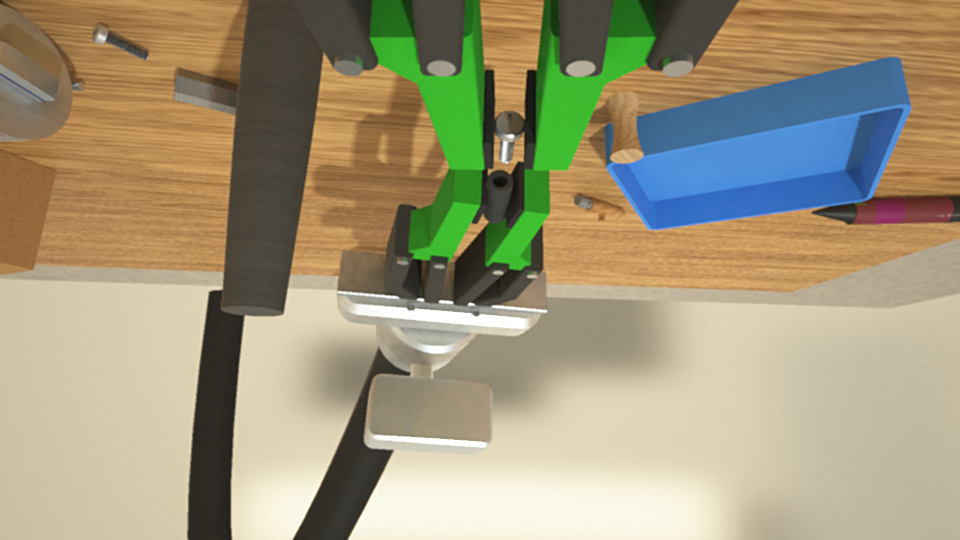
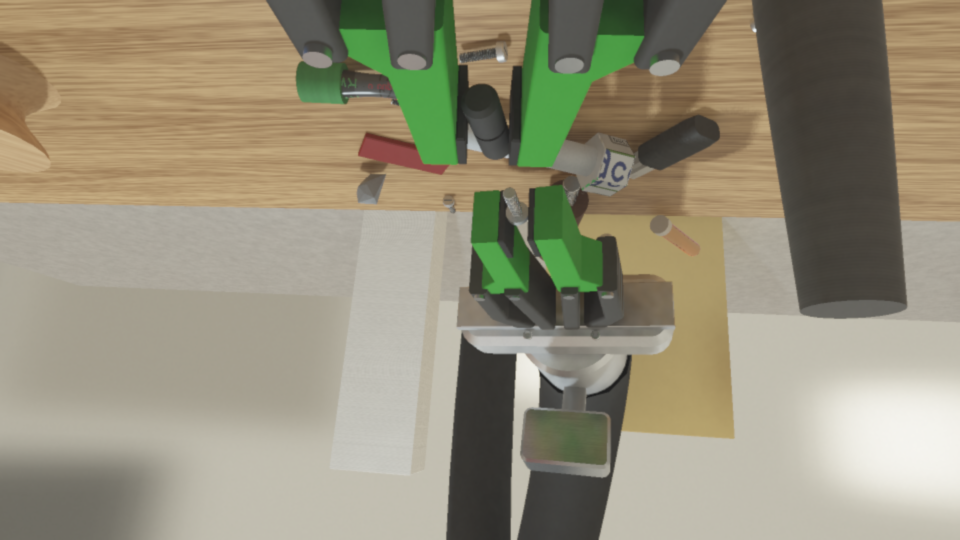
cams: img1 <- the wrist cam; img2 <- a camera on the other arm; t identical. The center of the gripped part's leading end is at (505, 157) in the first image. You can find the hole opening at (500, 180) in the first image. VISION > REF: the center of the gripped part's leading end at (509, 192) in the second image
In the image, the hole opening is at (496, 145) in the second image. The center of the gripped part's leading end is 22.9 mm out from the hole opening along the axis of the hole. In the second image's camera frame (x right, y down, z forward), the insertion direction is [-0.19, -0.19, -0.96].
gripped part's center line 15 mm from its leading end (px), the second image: (516, 211)

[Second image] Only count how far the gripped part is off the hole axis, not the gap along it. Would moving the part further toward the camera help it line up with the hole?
No

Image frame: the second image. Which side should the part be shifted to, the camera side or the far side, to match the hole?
The far side, 5.1 mm.

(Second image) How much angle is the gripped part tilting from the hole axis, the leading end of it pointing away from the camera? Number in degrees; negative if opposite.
5
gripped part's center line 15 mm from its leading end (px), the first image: (509, 129)
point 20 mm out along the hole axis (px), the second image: (507, 172)
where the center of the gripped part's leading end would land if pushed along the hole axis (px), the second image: (497, 164)
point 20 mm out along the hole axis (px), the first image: (505, 146)
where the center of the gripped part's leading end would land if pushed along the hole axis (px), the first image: (499, 195)
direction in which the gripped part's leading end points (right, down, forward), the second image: [-0.22, -0.27, -0.94]

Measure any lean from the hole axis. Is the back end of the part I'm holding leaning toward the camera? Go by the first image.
Yes.

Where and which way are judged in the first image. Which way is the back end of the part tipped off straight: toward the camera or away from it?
The back end is tipped toward the camera.
